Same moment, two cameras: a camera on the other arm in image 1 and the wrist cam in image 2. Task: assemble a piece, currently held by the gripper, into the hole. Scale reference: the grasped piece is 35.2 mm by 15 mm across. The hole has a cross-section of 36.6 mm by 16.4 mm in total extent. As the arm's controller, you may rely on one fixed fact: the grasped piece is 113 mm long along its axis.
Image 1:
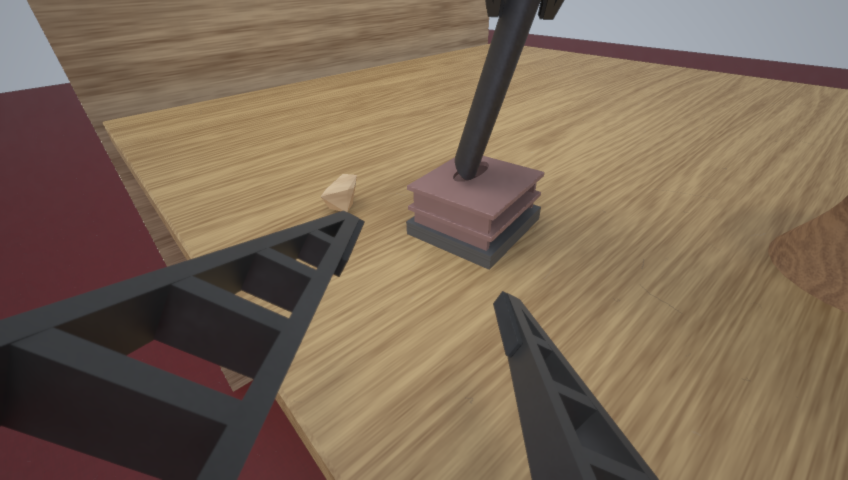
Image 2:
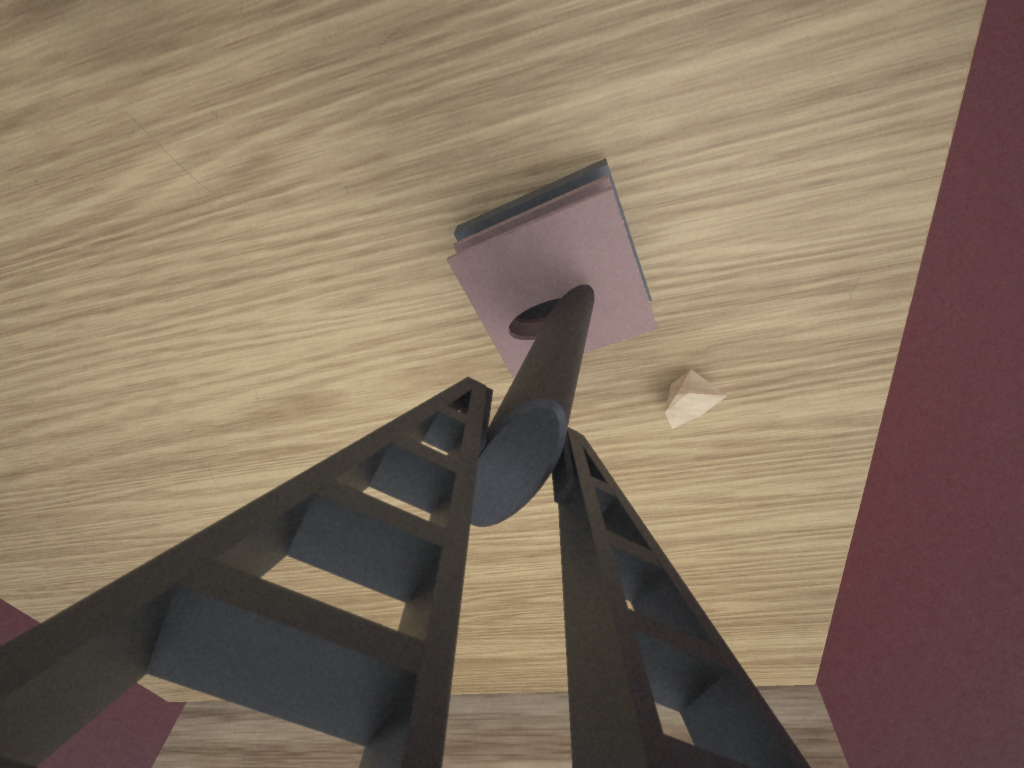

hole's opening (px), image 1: (471, 171)
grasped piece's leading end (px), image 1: (465, 165)
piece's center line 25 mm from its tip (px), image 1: (477, 131)
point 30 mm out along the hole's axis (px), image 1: (473, 127)
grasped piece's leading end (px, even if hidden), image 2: (565, 321)
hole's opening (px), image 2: (548, 319)
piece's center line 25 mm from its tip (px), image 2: (558, 339)
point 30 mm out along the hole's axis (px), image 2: (547, 359)
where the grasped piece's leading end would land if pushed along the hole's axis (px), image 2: (565, 313)
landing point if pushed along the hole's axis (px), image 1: (464, 175)

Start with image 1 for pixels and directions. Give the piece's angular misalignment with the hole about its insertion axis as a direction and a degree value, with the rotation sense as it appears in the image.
anticlockwise 37 deg

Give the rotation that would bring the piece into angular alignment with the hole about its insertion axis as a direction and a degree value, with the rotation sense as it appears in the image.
clockwise 37 deg

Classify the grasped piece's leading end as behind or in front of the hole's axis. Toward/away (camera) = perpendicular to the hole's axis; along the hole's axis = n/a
in front

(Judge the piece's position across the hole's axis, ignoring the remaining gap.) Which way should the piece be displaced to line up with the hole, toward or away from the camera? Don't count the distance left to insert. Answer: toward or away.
away

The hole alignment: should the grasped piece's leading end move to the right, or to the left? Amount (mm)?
right, 4.2 mm

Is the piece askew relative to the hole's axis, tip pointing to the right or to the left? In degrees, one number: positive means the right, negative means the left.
-14

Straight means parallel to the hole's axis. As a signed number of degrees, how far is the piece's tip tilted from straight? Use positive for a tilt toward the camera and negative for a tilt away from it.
-8°
